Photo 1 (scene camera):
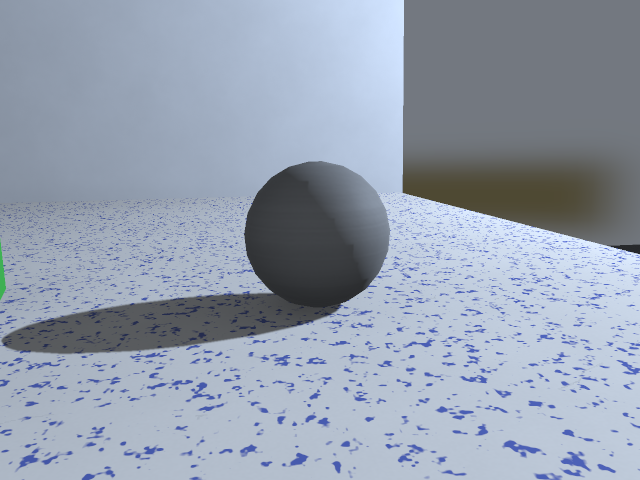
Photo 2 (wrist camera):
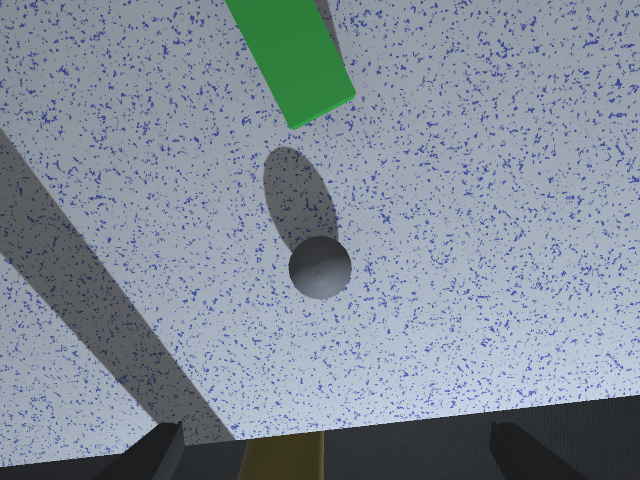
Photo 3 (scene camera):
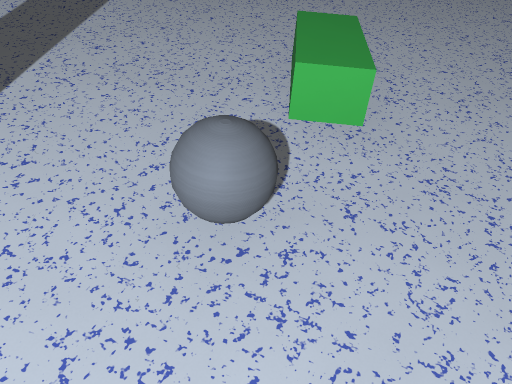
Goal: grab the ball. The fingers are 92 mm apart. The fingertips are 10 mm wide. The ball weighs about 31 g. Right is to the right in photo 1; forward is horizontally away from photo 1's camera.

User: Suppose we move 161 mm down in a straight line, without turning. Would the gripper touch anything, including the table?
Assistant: No.
